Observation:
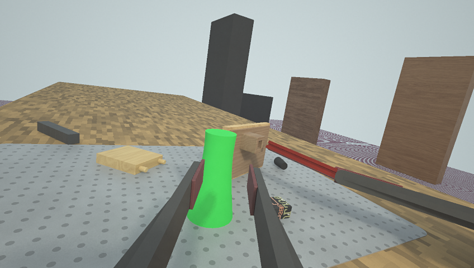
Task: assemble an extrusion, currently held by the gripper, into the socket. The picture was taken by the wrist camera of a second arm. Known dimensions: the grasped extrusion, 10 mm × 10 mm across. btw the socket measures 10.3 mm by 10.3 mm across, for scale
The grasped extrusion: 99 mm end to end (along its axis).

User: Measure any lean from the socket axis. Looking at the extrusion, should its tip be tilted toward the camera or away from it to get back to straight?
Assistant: toward

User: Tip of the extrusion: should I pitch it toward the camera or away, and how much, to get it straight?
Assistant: Toward, 6°

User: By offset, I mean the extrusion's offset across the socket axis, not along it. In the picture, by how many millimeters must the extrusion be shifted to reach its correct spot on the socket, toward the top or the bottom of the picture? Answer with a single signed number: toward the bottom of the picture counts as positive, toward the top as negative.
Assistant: +3 mm

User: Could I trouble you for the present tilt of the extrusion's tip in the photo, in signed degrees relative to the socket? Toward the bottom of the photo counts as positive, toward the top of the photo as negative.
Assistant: -6°

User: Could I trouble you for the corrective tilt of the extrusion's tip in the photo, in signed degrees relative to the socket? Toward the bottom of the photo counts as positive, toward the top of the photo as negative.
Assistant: +6°
